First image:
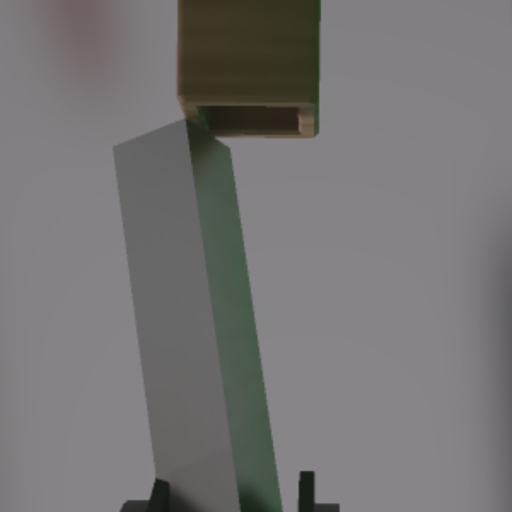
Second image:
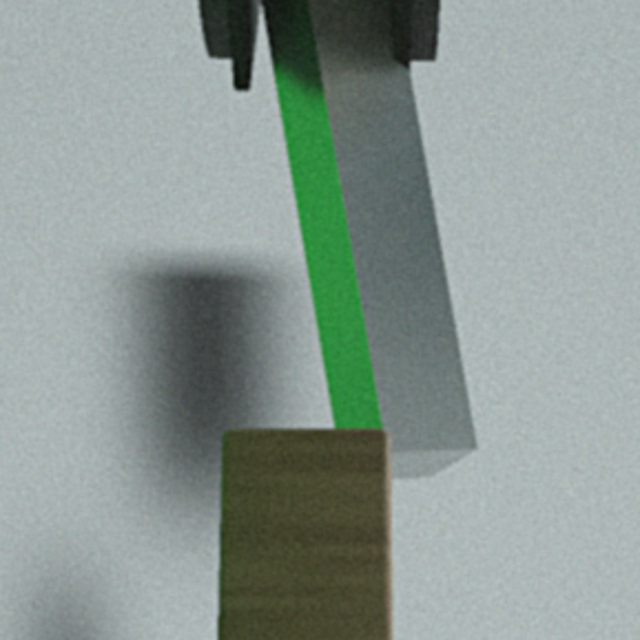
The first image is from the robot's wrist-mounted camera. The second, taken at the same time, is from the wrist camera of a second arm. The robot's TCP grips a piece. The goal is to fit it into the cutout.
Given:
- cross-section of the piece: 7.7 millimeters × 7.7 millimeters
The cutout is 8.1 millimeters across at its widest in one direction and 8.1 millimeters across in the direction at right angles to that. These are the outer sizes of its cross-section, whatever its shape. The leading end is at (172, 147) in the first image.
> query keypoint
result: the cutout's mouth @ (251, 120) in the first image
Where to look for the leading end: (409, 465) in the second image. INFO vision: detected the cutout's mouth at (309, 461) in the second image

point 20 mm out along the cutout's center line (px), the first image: (249, 351)
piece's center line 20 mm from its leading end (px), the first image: (201, 360)
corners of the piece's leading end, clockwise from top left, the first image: (112, 146), (185, 117), (230, 147), (161, 173)
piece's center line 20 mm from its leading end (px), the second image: (365, 215)
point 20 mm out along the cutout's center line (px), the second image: (311, 222)
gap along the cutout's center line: 1.4 mm
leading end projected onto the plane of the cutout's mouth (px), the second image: (409, 482)
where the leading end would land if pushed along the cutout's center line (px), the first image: (172, 131)
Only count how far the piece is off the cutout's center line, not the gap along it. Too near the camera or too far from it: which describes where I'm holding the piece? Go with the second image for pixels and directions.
Too far from it.
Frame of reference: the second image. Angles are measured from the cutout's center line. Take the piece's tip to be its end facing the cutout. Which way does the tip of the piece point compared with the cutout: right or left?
Right
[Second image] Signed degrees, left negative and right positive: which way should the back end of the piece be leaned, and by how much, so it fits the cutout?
+9°
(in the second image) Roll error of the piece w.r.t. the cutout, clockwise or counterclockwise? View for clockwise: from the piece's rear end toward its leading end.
counterclockwise
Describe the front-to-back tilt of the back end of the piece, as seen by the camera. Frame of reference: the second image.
Leaning toward the camera
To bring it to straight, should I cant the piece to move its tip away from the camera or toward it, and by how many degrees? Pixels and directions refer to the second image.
Tip toward the camera, 11°
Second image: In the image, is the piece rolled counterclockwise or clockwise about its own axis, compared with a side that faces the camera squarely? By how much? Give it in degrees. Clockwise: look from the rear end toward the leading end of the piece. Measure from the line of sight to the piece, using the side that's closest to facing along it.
counterclockwise, 30°
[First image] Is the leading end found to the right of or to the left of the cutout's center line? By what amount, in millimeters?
left, 7.0 mm
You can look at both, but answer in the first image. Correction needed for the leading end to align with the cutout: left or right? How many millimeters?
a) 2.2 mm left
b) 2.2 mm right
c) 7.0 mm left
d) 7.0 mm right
d
